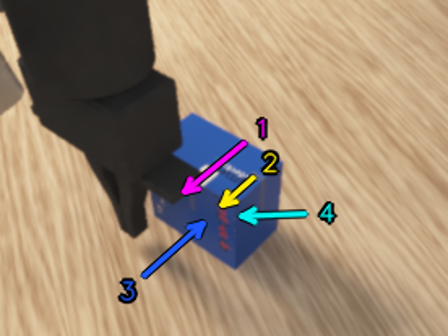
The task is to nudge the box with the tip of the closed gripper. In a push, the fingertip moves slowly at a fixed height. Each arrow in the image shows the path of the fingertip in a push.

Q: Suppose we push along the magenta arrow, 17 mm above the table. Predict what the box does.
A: It slides, and turns counterclockwise by about 30° (seen from above).
